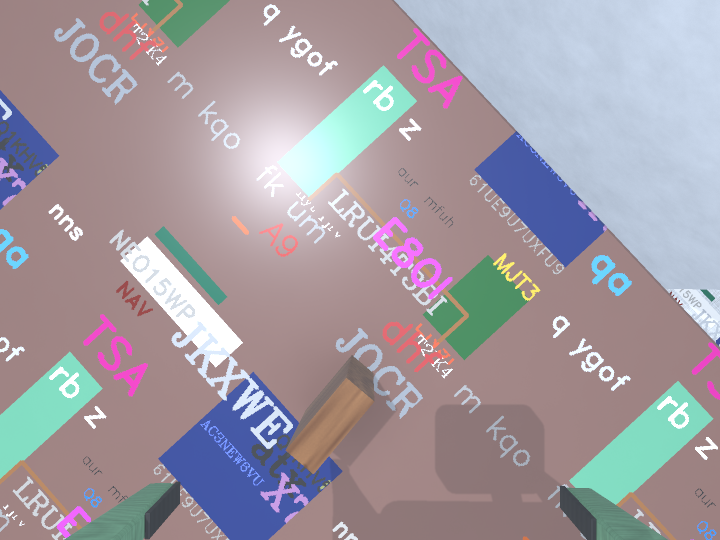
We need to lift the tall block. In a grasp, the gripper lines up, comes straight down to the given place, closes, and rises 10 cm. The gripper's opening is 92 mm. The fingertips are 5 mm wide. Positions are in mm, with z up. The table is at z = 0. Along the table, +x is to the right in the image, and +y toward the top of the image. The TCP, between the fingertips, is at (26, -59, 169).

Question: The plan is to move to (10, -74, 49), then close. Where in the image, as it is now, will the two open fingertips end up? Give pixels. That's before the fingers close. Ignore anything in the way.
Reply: (239, 419) and (431, 420)

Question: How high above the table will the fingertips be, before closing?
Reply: 49 mm

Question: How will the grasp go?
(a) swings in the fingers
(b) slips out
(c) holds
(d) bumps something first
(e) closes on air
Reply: c

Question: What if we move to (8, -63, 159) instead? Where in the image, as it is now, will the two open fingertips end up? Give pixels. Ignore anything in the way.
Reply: (127, 491) and (474, 495)

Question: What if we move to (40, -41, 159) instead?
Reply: (246, 406) and (597, 409)

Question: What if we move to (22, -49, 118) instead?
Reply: (224, 400) and (491, 402)
